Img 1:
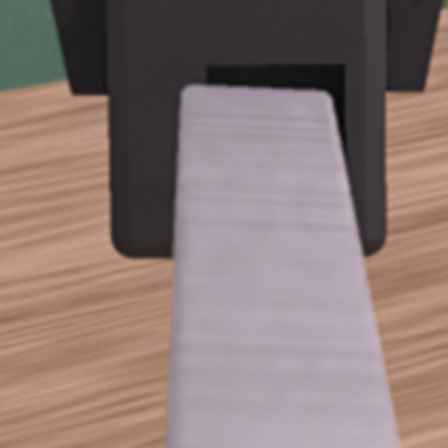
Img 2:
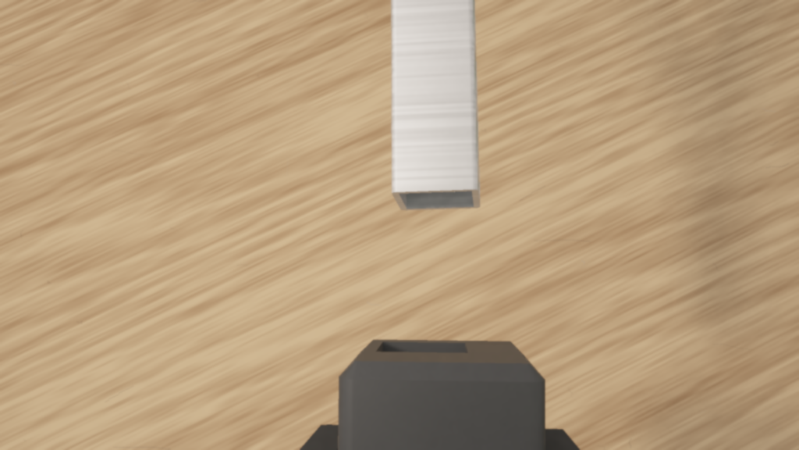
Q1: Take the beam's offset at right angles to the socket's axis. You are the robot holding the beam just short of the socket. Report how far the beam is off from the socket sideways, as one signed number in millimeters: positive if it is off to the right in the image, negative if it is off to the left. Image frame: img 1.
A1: -2.6 mm
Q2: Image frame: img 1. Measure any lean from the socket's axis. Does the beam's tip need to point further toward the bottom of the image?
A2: Yes
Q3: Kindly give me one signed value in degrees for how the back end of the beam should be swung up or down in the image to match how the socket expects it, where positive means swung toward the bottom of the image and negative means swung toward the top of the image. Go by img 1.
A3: -8.5°
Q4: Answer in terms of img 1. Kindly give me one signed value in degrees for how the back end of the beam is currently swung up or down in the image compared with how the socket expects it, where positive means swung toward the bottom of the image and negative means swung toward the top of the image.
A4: +8.5°
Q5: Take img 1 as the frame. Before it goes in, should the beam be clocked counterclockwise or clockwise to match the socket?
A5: counterclockwise
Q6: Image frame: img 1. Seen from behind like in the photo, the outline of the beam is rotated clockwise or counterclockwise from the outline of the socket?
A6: clockwise
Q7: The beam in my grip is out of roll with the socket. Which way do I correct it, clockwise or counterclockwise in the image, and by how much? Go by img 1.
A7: Counterclockwise, by 3.7°.
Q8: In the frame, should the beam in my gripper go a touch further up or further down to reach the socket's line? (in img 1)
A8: down
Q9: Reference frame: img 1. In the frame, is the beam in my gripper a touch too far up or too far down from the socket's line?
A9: up
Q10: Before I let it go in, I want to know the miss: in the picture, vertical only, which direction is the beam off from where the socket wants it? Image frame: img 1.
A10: Up
